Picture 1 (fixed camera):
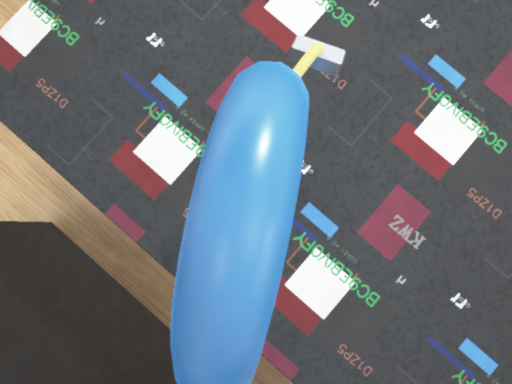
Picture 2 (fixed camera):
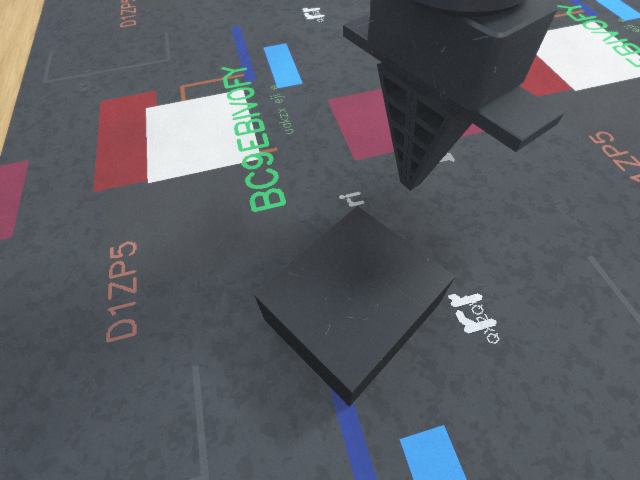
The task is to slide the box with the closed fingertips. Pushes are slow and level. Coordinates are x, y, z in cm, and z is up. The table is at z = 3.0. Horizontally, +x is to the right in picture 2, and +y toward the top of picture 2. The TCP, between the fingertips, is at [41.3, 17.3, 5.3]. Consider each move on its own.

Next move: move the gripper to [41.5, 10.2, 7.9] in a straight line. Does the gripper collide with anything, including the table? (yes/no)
no

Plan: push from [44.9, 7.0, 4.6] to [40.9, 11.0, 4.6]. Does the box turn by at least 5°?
Yes

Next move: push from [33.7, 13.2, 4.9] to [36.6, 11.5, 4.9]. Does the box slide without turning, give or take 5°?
Yes

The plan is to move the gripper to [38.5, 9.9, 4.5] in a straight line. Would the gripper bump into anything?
Yes.

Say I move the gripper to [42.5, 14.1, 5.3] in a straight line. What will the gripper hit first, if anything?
Nothing

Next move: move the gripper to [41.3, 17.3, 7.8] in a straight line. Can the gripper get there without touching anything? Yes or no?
Yes
